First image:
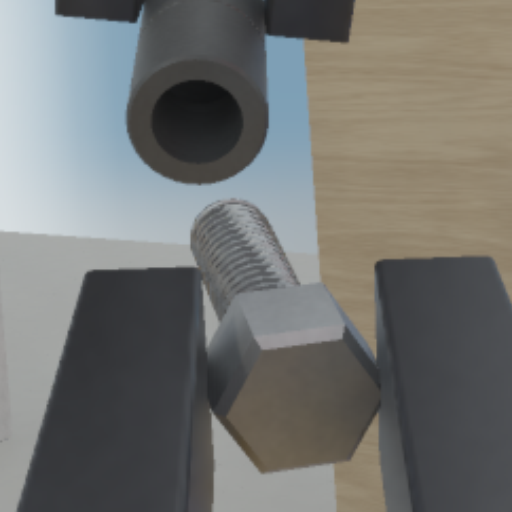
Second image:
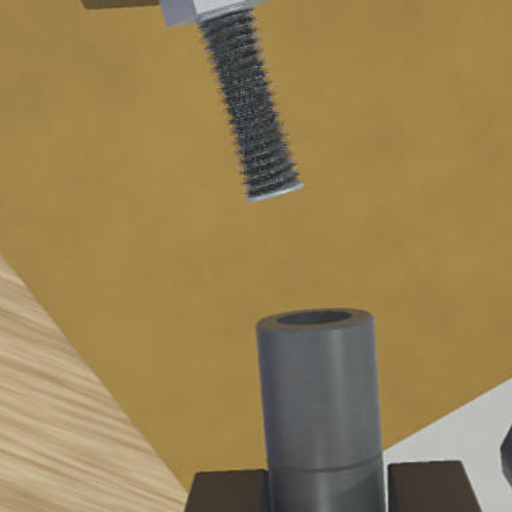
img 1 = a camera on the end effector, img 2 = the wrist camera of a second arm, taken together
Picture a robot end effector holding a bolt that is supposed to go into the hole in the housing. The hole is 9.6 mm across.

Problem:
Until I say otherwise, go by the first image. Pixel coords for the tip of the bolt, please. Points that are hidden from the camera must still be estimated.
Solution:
(229, 234)

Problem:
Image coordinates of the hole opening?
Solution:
(197, 122)

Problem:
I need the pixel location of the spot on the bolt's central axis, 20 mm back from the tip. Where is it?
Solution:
(274, 336)

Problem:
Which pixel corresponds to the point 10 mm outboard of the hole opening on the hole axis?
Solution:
(194, 163)

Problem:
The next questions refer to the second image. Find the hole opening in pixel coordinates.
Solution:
(314, 317)

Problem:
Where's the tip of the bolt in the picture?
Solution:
(275, 194)

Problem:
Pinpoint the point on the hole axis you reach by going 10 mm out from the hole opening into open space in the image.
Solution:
(308, 238)

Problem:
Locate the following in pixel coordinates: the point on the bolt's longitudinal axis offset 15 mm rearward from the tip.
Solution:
(242, 77)

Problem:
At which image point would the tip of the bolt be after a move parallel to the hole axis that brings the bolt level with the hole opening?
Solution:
(284, 313)

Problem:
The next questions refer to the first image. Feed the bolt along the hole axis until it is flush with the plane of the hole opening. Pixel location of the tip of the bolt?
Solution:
(229, 165)

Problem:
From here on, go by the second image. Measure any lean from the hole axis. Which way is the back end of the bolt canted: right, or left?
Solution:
It's canted left.

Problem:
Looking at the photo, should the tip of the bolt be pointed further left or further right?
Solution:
It should be pointed further left.

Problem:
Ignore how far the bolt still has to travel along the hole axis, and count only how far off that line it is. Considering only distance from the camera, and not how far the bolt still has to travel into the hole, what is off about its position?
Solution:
It is too far from the camera

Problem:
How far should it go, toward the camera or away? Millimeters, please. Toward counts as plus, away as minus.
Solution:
+4.7 mm

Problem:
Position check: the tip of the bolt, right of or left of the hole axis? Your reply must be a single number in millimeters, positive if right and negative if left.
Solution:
-3.7

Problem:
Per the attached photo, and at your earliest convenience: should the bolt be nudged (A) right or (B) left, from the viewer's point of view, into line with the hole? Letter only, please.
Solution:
A

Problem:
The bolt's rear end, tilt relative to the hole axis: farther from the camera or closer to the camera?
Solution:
closer

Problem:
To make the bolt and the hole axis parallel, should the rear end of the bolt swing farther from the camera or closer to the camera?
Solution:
farther

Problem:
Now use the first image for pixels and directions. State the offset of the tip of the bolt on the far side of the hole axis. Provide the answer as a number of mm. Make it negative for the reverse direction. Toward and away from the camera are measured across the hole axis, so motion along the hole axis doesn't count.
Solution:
4.8

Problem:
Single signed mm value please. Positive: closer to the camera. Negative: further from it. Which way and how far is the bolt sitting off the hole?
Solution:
-4.8

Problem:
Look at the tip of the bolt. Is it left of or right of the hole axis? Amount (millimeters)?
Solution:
3.6 mm right

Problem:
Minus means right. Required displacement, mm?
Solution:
3.6 mm

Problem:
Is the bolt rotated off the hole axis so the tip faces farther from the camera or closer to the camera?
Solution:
farther
